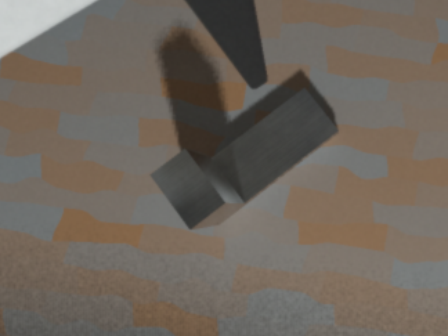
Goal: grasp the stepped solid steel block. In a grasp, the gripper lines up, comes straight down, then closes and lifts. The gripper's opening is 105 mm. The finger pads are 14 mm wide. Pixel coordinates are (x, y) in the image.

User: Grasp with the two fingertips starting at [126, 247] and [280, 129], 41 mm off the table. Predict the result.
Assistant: It's held firmly, and lifts cleanly.
